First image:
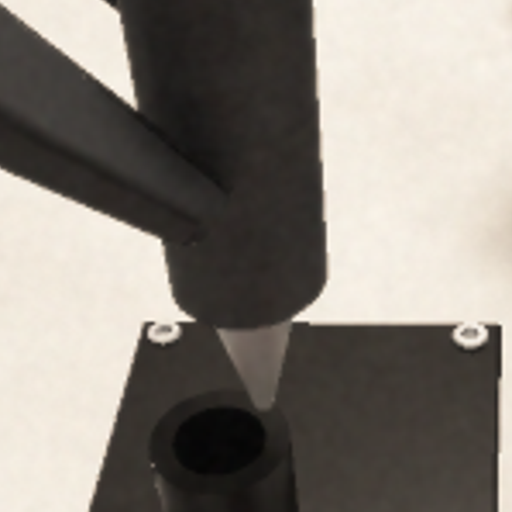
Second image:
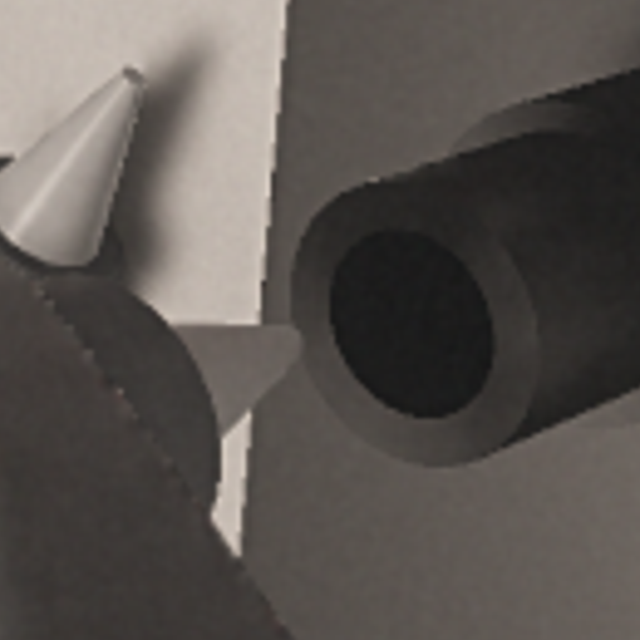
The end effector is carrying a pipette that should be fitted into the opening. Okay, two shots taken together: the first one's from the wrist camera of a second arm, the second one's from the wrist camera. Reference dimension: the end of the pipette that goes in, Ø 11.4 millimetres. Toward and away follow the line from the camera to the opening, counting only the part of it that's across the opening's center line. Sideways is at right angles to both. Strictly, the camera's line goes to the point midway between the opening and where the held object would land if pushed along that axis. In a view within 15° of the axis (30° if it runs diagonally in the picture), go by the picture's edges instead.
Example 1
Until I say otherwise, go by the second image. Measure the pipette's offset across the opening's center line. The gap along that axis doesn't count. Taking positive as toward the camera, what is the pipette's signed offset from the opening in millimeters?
-6 mm

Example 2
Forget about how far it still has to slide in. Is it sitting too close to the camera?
No

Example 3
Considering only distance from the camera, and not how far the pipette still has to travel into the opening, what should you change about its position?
Move it closer to the camera
